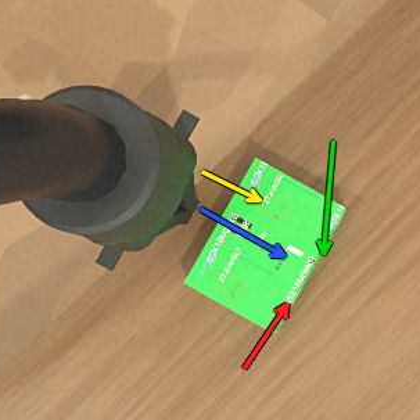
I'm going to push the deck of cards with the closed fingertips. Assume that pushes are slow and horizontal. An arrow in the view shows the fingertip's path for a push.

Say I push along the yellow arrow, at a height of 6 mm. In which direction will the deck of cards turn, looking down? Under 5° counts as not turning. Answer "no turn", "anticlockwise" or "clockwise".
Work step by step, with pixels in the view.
The push goes from (202, 172) to (259, 200).
In the view, it goes mostly right.
The center of mass is at (266, 246).
The push's line passes above the center of mass.
Pushing right, above the center of mass, turns it clockwise.
Answer: clockwise
